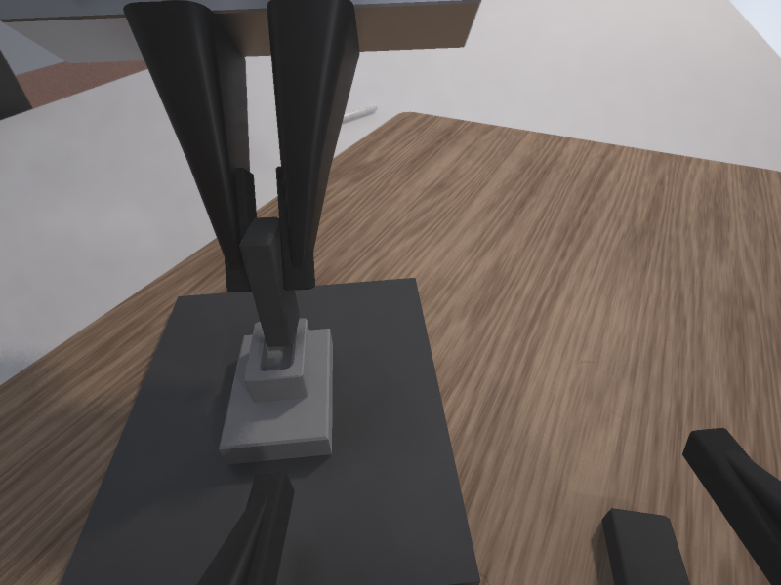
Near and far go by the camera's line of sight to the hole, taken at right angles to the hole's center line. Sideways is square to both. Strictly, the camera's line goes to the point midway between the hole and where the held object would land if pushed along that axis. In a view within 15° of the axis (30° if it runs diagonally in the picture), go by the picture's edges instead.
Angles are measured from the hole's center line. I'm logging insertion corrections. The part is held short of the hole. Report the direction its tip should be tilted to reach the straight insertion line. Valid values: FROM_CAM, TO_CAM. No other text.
FROM_CAM

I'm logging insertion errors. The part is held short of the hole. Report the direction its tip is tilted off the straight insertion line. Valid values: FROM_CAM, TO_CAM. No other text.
TO_CAM

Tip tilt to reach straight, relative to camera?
6° away from the camera.

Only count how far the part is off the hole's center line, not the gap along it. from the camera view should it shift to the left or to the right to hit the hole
to the left

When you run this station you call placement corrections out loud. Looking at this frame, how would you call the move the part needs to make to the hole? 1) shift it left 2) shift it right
1

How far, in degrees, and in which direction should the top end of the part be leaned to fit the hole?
2° to the left

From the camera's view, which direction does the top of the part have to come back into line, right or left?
Left

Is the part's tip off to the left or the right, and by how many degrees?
The left, 2°

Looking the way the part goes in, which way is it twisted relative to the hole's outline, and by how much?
Clockwise, 3°

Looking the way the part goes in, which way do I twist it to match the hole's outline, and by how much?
Counterclockwise, 3°

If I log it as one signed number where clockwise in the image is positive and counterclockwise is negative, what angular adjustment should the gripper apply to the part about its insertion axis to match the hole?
-3°
